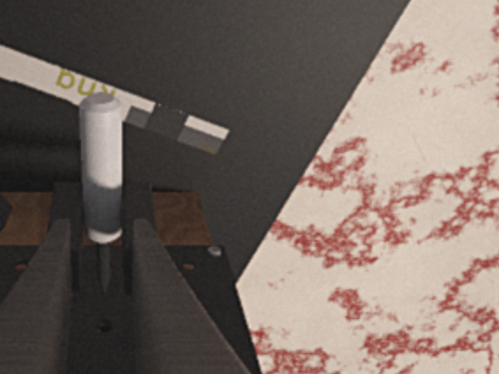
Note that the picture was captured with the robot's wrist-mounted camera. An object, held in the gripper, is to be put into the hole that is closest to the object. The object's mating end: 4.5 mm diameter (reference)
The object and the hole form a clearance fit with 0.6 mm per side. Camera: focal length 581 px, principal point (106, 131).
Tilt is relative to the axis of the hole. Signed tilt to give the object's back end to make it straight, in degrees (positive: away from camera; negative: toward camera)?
+2°

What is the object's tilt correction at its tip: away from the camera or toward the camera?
The tip needs 2° toward the camera.

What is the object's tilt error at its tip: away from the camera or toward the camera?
The tip is off by 2° away from the camera.

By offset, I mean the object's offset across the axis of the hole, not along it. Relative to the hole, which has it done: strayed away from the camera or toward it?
away

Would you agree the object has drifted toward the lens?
No
